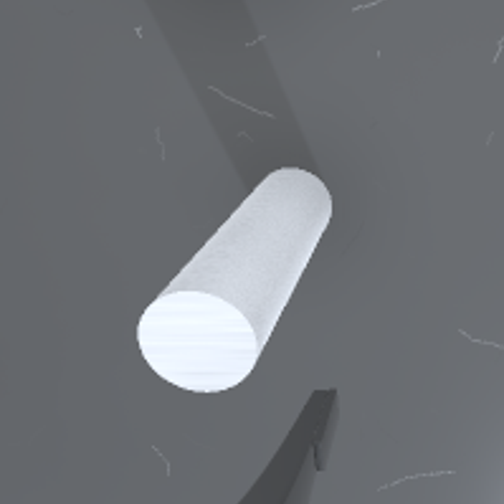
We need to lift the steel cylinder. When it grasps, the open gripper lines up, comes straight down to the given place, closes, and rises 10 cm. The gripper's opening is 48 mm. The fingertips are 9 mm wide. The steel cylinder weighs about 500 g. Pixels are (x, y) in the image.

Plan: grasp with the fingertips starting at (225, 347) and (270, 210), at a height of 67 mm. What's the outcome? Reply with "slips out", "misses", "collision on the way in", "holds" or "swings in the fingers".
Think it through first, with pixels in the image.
Way in: clear.
The fingers overlap it by 36 mm from their tips.
Width at the pads: 27 mm
Once gripped, the pads press on it head-on.
Weight: about 500 g
Center of mass: (256, 258), 2 mm horizontally from the middle of where it's gripped
The pads can hold that.
Answer: holds
